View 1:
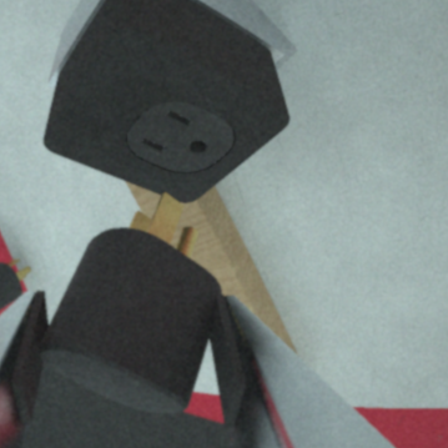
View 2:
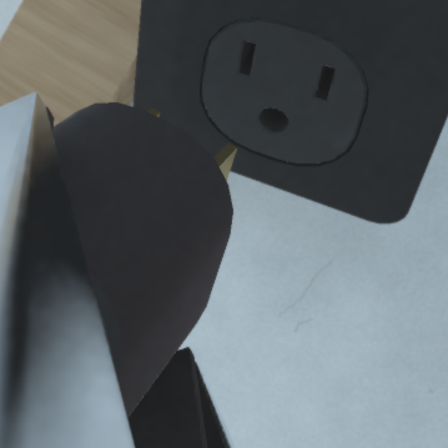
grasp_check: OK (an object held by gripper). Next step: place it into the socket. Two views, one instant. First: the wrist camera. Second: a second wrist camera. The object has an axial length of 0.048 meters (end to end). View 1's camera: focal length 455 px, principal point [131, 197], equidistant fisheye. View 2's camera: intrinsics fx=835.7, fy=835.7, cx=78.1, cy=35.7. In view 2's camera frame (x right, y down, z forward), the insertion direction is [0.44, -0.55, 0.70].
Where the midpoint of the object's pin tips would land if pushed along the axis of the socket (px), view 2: [223, 94]
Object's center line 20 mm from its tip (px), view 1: [150, 281]

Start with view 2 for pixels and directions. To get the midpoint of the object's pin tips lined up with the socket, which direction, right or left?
Right

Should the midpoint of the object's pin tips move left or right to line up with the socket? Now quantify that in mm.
8 mm right

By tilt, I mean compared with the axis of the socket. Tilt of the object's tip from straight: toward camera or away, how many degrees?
Away, 15°

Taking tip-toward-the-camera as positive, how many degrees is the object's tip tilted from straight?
-15 degrees
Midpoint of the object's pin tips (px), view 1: [174, 218]
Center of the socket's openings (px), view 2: [279, 95]
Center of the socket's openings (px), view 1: [180, 140]
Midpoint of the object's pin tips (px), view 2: [181, 171]

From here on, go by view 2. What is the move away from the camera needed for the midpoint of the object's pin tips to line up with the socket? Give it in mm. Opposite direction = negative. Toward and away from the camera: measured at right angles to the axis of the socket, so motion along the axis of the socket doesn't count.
-5

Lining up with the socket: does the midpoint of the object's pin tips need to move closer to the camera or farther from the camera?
Closer
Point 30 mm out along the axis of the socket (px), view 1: [184, 233]
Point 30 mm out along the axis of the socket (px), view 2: [219, 226]
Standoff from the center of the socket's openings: 20 mm
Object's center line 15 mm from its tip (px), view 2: [136, 216]
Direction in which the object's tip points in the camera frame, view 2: [0.52, -0.28, 0.81]
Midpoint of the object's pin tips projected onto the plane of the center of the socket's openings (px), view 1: [173, 162]

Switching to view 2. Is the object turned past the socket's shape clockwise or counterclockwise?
clockwise

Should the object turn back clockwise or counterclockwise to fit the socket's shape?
counterclockwise

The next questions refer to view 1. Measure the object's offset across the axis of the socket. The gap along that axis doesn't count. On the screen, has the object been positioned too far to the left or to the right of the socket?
It has been positioned too far to the left.
